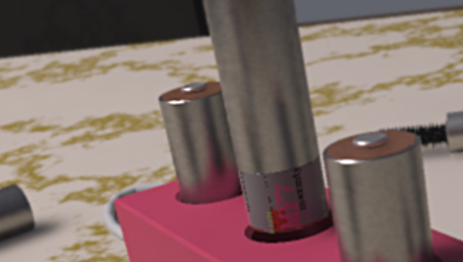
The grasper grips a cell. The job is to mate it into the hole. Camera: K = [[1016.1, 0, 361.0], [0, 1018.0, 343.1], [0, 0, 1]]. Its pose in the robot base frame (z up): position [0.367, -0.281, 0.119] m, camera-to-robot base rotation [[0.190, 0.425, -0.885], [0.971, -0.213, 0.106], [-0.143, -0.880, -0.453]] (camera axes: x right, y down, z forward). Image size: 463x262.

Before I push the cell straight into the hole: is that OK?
Yes. It's lined up and straight, so push it straight in.
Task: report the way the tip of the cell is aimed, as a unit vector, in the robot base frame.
[0.00, 0.00, -1.00]
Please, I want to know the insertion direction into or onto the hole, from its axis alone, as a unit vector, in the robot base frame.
[0.00, 0.00, -1.00]
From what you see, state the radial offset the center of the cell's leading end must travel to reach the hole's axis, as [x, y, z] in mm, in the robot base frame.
[0.0, 0.0, 0.0]
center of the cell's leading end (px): (289,218)
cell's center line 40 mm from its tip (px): (255,38)
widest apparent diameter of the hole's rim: 83 px
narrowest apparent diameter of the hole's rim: 28 px
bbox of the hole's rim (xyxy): [250, 209, 331, 240]
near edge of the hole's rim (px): (293,238)
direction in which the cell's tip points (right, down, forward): [0.14, 0.88, 0.45]
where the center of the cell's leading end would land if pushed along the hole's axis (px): (290,224)
